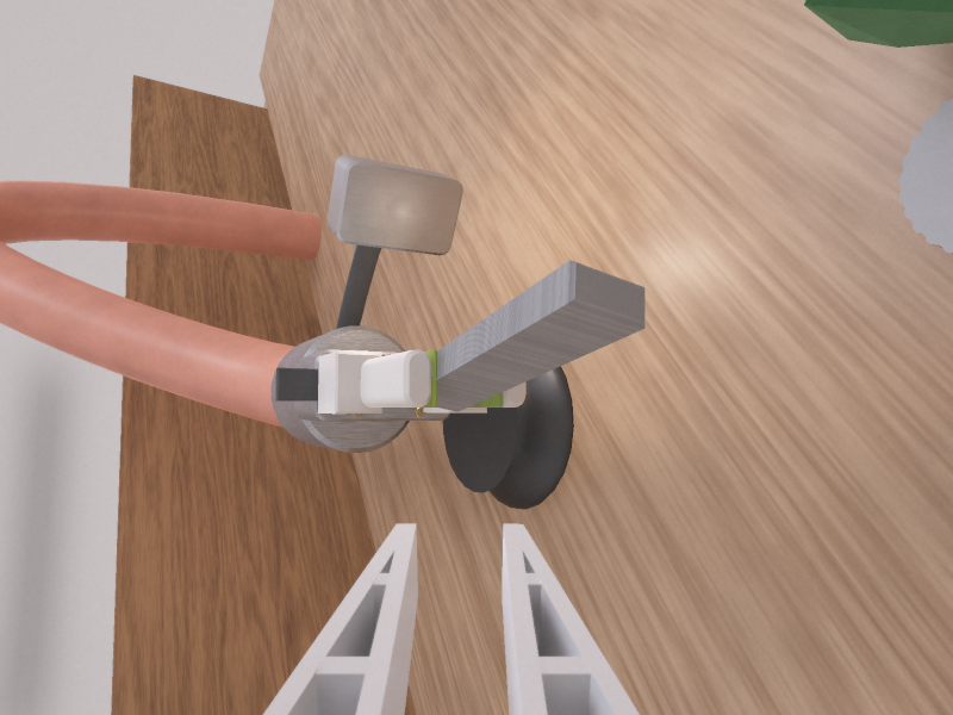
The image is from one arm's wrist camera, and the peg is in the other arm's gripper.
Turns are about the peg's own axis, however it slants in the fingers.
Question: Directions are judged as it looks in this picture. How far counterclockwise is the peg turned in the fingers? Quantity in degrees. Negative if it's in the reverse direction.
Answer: -12.1

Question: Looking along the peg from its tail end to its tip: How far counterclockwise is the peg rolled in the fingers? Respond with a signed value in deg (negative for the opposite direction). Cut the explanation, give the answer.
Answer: +12.1

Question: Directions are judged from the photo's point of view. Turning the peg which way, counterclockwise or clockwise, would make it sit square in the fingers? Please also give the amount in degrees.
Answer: counterclockwise, 12.1°

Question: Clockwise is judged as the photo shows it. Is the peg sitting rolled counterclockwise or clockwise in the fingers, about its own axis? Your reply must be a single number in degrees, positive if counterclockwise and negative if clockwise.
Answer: -12.1

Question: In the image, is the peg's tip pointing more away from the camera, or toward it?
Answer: toward
